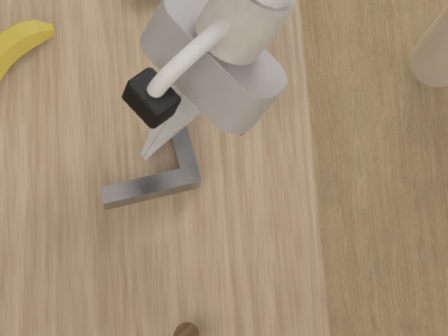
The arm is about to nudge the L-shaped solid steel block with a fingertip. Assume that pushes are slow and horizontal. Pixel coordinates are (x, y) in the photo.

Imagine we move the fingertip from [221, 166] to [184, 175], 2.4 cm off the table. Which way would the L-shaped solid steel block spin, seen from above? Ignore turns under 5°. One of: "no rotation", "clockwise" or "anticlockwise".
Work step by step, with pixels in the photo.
In the photo, it goes mostly left.
The center of mass is at [162, 167].
The push's line passes below the center of mass.
Pushing left, below the center of mass, turns it clockwise.
Answer: clockwise
